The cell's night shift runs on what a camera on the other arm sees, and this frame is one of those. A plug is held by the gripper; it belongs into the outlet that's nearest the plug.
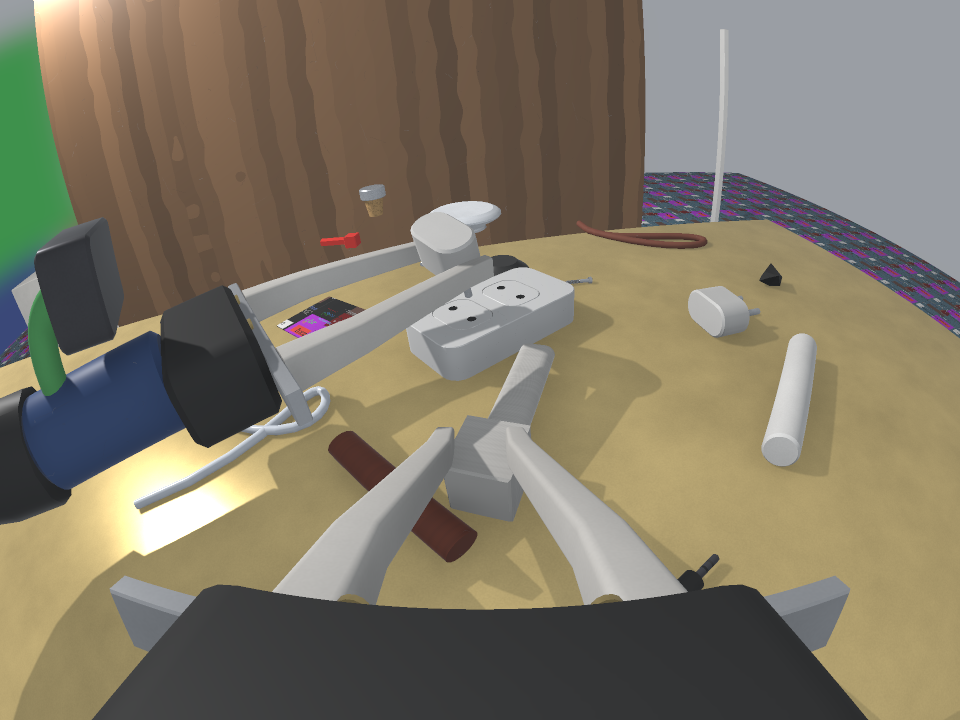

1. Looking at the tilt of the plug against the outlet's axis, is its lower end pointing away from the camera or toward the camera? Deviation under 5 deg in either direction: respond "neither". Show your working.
If it were straight, the plug would be seen about 65° from end-on
It's seen about 46° from end-on
Its back end leans 65 - 46 = 19° toward the camera, so its lower end points away from the camera
=> Away
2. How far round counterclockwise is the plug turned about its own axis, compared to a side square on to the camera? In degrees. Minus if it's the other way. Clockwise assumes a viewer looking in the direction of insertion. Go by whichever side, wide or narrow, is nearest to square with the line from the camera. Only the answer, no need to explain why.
27
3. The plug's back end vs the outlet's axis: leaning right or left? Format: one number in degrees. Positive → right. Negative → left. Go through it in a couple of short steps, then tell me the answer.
Lower end at [458, 288]
30 mm back along its center line: [447, 249]
If it were straight, that would be at [453, 240]
The difference has a component of 6.8 px left
At about 1.84 px/mm, that's 6.8 / 1.84 = 3.7 mm
Its back end leans asin(3.7 / 30) = 7° that way, so its lower end points right
=> -7
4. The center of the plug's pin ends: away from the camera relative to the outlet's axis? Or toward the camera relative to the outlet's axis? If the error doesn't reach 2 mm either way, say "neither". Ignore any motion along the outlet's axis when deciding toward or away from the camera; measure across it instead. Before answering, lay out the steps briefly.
Lower end at [458, 288], outlet at [462, 313]
Gap along the axis ≈ 17.1 mm
Pushed straight in, it lands at [461, 313]
Its miss has a component of 0.2 px toward the camera
Scale that way ≈ 0.79 px/mm
Offset = 0.2 / 0.79 = 0.3 mm
=> neither
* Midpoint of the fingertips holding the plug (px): [460, 254]
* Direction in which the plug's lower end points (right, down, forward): [0.17, 0.57, 0.80]
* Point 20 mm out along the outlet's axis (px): [458, 283]
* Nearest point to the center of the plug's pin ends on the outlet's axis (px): [459, 288]
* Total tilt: 20 deg
